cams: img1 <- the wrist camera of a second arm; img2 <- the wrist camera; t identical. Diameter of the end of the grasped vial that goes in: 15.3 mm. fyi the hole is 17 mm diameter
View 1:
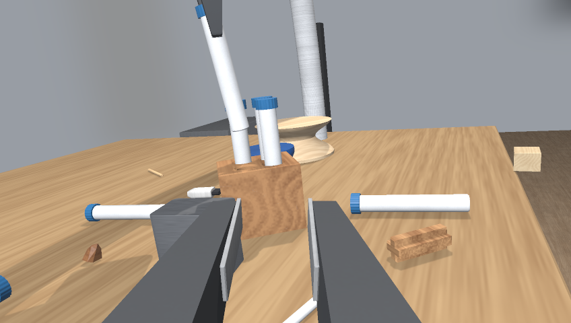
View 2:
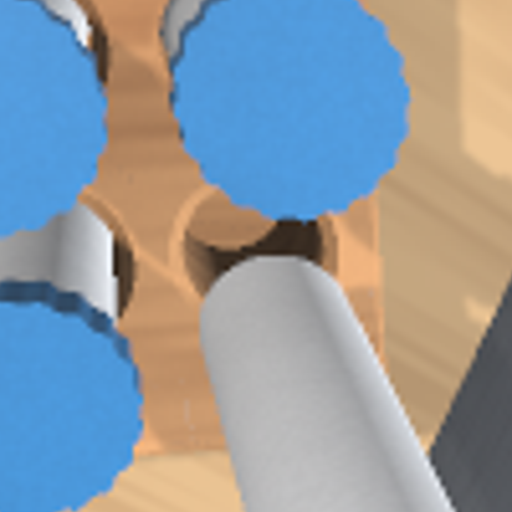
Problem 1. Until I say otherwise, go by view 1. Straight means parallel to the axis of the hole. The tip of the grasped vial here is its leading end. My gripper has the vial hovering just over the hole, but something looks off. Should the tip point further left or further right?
Further left.
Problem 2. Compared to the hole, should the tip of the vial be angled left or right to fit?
Left.
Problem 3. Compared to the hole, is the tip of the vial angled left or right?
Right.
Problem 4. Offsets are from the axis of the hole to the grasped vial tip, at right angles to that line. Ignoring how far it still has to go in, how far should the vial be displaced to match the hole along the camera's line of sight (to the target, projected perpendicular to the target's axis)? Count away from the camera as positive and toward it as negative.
-1 mm
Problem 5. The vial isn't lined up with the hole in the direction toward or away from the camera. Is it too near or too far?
Too far
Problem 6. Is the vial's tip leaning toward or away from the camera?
It's leaning away from the camera.
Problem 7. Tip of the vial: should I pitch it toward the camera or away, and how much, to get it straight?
Toward, 2°
